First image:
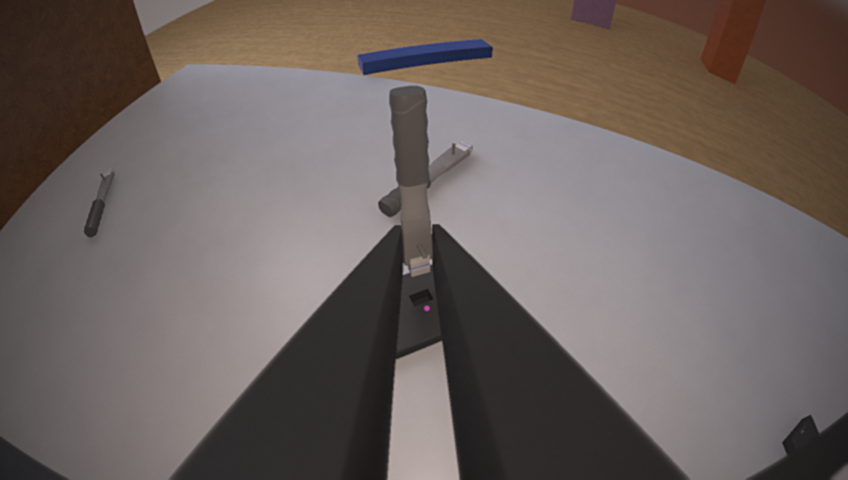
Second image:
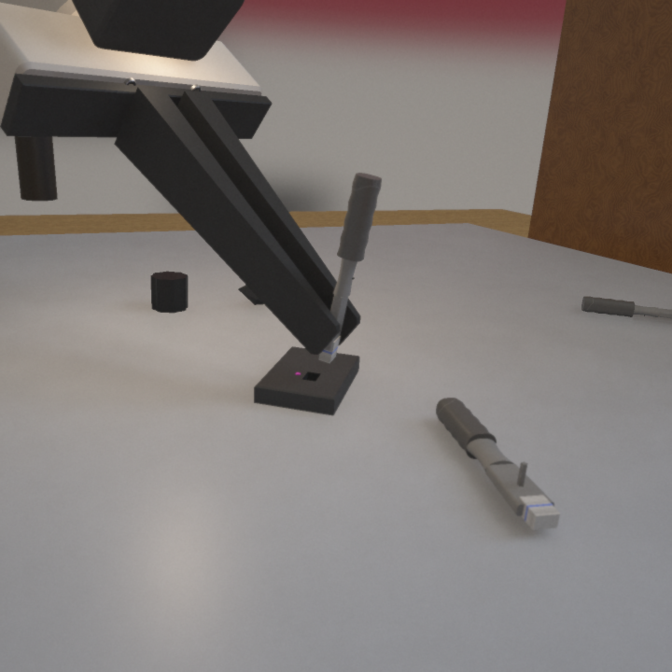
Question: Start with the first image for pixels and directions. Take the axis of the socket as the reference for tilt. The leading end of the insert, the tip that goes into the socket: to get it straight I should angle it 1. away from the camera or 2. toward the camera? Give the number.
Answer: 1
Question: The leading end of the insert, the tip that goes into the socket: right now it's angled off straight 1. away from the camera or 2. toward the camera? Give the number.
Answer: 2
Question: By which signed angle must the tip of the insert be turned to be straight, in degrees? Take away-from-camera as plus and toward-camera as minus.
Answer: +9°
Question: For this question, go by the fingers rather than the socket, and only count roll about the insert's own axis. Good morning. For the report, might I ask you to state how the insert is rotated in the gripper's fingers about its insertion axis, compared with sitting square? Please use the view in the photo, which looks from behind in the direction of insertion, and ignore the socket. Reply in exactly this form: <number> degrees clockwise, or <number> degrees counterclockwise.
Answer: 18 degrees counterclockwise
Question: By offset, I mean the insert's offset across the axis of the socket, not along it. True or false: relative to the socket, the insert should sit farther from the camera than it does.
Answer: False
